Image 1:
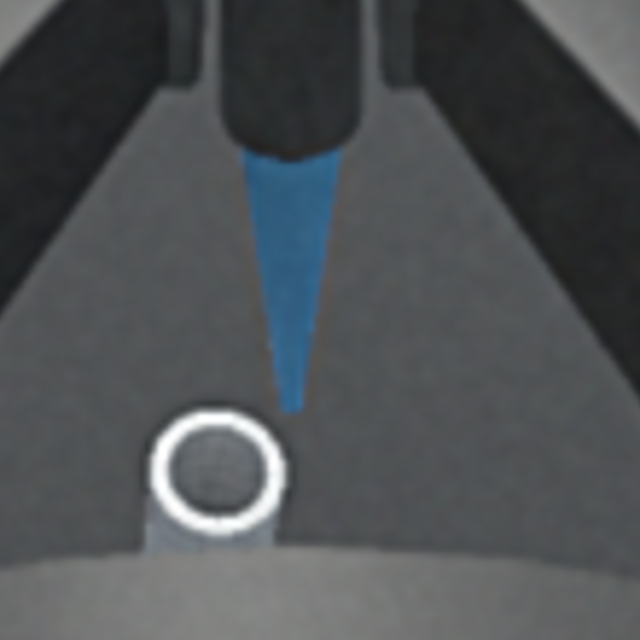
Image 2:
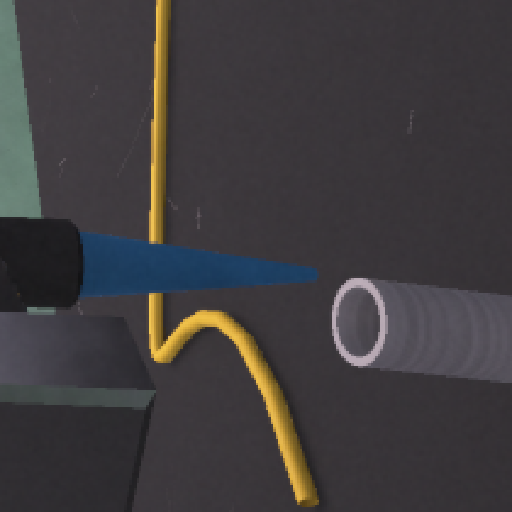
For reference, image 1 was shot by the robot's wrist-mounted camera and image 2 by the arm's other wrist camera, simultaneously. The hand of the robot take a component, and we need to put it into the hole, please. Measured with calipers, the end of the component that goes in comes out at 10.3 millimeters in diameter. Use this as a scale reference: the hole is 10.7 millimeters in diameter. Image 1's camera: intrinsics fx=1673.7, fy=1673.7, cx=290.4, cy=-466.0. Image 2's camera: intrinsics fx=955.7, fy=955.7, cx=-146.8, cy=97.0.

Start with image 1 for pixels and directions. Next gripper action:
Swing the component's rear end 6 degrees right, pivoting on its tip. Shift the component 6.5 mm left and 1.8 mm towards the camera. Then slide it straight in.
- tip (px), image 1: [290, 405]
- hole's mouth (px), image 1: [217, 470]
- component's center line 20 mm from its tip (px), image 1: [290, 256]
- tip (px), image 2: [314, 274]
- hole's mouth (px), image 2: [357, 321]
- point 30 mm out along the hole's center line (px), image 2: [173, 300]
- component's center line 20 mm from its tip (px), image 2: [184, 269]
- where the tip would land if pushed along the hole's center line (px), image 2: [369, 281]
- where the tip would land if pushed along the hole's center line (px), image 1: [281, 465]
